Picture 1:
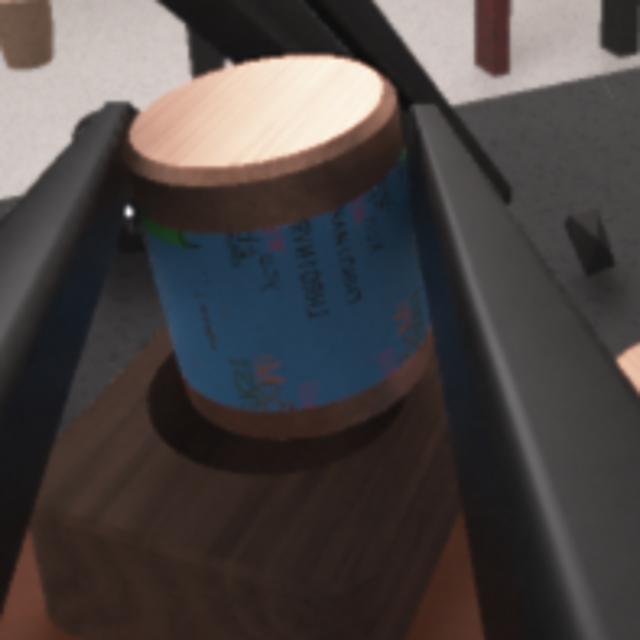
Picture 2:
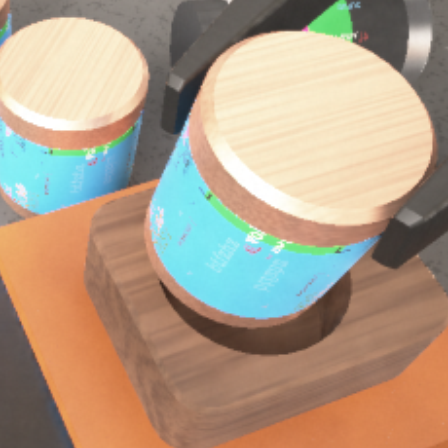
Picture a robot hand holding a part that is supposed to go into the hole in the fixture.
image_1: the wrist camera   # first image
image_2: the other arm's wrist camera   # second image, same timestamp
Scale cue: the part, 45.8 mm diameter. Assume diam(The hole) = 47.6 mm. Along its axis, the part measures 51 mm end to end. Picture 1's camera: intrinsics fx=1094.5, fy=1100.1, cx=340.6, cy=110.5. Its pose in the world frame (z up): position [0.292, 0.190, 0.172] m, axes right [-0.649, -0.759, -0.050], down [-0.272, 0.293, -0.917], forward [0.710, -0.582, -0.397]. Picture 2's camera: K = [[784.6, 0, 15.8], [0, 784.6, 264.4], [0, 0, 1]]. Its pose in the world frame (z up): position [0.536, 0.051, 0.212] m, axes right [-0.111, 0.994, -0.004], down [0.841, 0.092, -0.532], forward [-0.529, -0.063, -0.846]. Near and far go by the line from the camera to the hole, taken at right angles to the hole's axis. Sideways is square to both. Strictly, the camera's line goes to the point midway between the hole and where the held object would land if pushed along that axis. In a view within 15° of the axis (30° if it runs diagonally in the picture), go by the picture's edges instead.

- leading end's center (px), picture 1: [311, 360]
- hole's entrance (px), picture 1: [277, 383]
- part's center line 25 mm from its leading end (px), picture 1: [285, 242]
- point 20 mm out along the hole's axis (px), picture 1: [269, 289]
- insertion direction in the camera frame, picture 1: [0.05, 0.92, 0.40]
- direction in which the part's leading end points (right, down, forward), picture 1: [0.17, 0.90, 0.40]
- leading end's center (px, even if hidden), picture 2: [234, 244]
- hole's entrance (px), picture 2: [252, 268]
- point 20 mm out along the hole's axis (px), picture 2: [275, 221]
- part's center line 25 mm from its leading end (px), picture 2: [272, 189]
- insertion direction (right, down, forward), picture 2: [0.00, 0.53, 0.85]
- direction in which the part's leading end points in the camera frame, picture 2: [-0.08, 0.46, 0.88]
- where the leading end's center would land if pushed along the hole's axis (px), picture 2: [230, 254]
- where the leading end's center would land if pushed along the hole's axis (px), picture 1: [312, 379]
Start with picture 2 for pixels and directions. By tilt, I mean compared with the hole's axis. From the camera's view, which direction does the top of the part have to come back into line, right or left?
Left
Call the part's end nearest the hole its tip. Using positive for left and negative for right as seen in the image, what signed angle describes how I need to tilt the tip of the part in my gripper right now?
-7°
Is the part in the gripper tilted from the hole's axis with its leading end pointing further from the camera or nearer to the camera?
further
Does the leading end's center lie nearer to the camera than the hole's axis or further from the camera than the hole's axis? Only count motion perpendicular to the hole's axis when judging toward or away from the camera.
further
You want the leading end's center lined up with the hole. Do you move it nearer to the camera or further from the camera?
nearer
